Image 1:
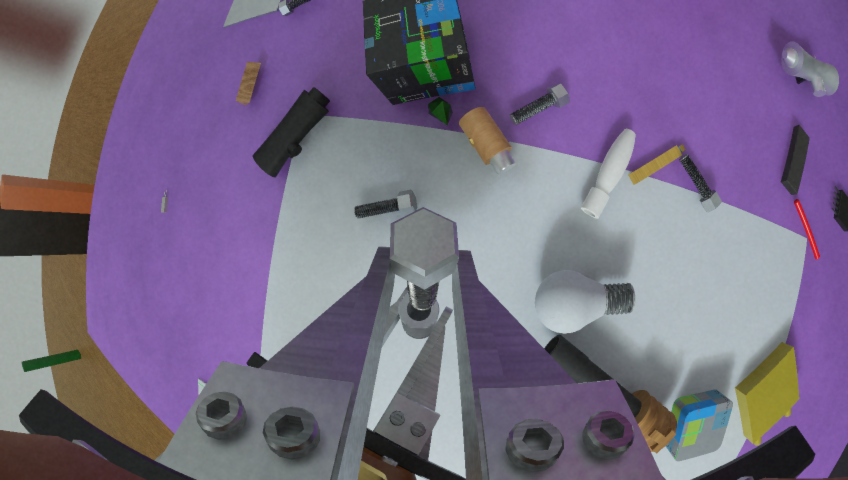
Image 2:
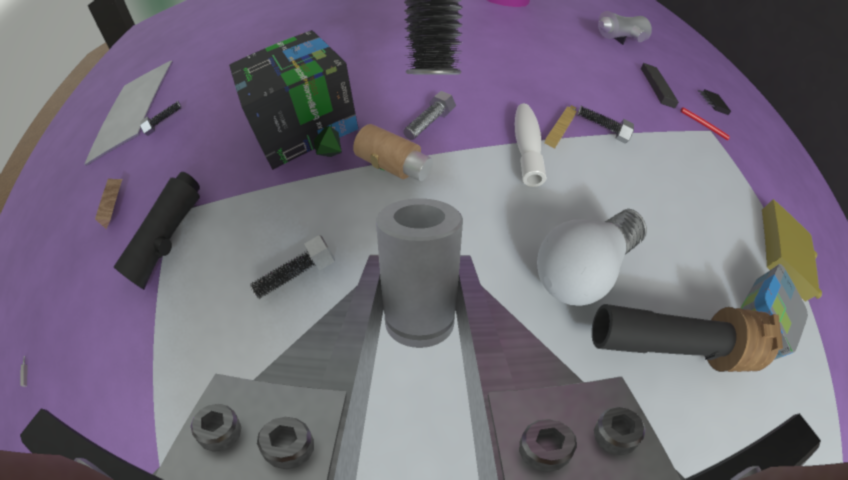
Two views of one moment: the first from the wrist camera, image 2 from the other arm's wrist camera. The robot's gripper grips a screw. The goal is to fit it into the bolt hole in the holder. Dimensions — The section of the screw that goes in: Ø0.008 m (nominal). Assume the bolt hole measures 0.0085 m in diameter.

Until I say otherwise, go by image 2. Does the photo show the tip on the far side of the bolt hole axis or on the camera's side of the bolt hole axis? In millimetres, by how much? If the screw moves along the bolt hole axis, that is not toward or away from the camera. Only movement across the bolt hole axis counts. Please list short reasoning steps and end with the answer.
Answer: Image 2: tip at (433, 73), bolt hole at (419, 215)
Image 1: tip at (422, 297), bolt hole at (418, 309)
Let g be the gap along the axis, d the offset away from image 2's camera, and s the offset to the right in image 2
s ≈ 2.0 mm
In image 2 it looks 19.7 mm out along the axis: 0.89 g + 0.47 d - 0.01 s = 19.7
In image 1 it looks 3.3 mm out along the axis: 0.23 g + 0.84 d - 0.5 s = 3.3
Solving: g = 22.7 mm, d = -1.1 mm
So: camera's side, 1.1 mm
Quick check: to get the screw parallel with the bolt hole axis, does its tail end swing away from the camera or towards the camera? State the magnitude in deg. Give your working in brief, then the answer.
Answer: If it were straight, the screw would be seen about 87° from end-on
It's seen about 88° from end-on
Its tail end leans 88 - 87 = 1° away from the camera, so its tip points towards the camera
So: towards, 1°
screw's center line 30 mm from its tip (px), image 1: (423, 253)
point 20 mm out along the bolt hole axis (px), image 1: (418, 293)
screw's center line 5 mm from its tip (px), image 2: (433, 38)
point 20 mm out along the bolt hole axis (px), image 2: (419, 92)
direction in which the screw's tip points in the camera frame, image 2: [0.01, 0.87, 0.50]
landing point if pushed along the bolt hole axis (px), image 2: (431, 218)
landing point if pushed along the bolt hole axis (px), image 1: (422, 314)
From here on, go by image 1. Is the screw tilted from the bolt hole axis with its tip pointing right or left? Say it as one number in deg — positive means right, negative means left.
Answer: 0
